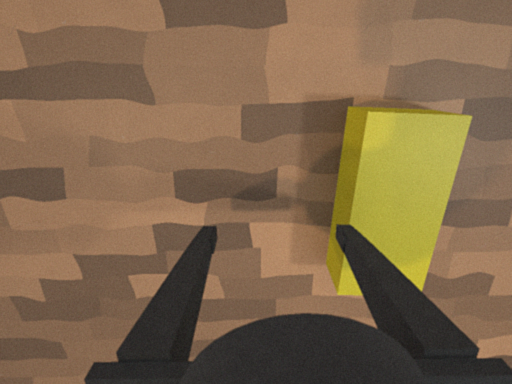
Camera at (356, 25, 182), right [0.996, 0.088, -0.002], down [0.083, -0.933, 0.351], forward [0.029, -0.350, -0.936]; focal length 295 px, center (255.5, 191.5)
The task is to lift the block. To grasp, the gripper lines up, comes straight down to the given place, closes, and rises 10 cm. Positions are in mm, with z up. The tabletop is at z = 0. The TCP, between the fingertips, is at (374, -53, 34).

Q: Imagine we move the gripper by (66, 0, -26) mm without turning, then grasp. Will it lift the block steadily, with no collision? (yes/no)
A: yes
